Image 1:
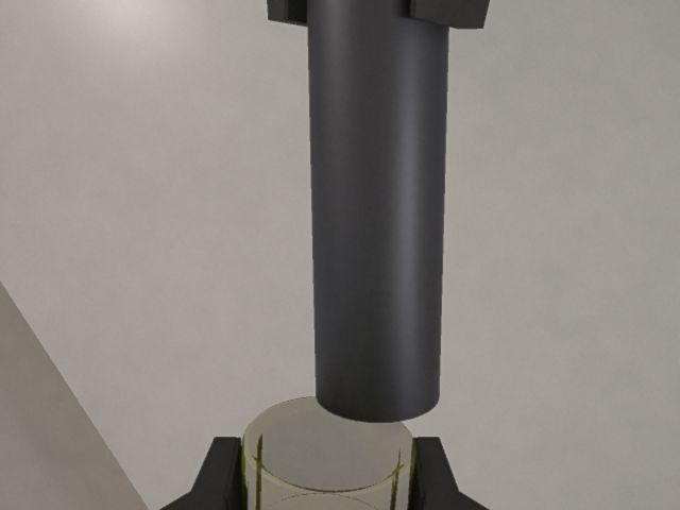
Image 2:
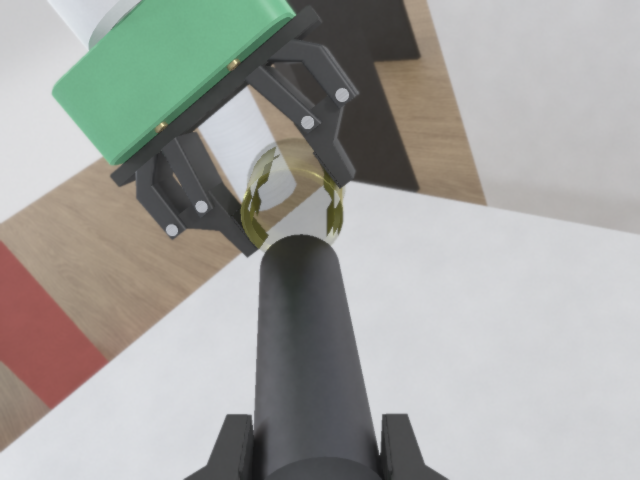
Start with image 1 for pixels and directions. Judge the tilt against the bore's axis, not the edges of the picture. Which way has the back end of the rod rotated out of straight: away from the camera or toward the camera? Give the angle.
Away from the camera, 3°

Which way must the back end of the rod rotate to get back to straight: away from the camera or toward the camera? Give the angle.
Toward the camera, 3°

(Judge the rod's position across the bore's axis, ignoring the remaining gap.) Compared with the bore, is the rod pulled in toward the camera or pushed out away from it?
Pushed out

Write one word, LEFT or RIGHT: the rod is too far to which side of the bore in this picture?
RIGHT

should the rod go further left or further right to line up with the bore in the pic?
further left

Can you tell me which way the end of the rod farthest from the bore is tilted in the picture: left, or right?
Left

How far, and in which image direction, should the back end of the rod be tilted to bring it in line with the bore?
4° to the right
